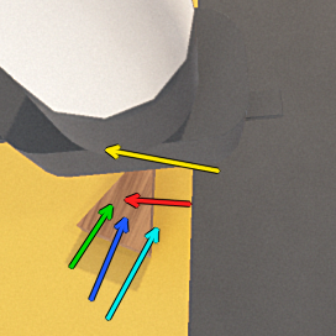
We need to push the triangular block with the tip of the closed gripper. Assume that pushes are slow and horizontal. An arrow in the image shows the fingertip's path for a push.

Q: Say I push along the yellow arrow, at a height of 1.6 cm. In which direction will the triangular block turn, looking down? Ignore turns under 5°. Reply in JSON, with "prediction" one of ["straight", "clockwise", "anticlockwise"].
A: {"prediction": "anticlockwise"}
